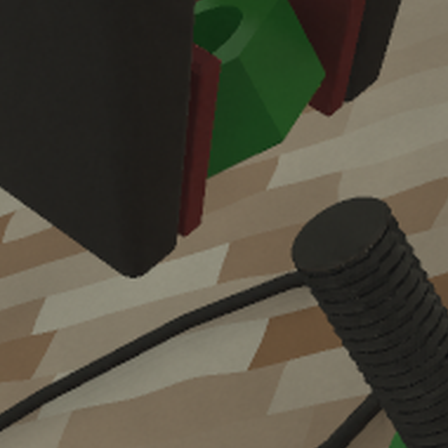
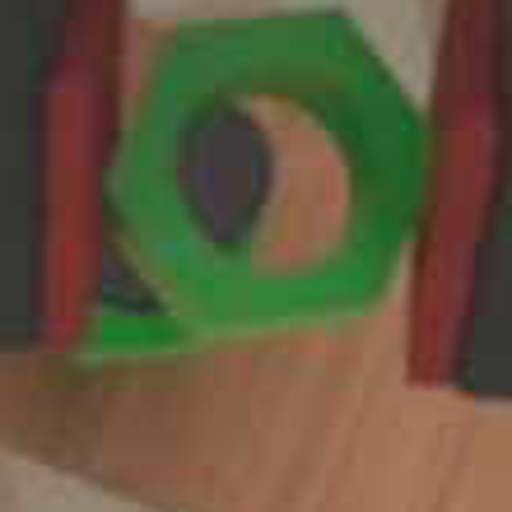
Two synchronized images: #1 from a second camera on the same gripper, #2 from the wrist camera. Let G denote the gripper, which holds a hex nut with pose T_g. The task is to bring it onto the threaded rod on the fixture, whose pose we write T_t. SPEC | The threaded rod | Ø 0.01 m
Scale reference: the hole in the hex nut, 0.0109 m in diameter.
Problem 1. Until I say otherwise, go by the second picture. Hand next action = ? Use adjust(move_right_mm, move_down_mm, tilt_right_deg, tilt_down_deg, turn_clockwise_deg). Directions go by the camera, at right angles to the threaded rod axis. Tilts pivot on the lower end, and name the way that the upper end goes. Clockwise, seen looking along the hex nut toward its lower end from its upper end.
adjust(-1.0, -3.9, 2, 0, 0)
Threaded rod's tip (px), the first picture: (337, 230)
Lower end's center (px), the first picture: (230, 125)
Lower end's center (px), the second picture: (253, 194)
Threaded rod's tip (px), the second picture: (199, 168)
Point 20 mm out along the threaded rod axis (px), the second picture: (258, 99)
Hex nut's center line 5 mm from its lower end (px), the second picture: (266, 177)
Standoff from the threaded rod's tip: 13.2 mm
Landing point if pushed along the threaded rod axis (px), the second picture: (215, 231)
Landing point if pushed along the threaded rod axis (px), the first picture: (299, 239)
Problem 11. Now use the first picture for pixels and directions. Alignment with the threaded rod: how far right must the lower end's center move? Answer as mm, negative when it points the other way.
3.4
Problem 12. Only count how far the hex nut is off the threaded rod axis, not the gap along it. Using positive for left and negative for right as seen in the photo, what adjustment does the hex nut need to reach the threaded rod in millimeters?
-3.4 mm
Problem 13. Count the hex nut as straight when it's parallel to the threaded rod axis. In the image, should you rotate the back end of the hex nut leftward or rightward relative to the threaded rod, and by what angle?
Leftward, 2°
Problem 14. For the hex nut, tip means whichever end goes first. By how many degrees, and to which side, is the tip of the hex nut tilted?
2° to the left
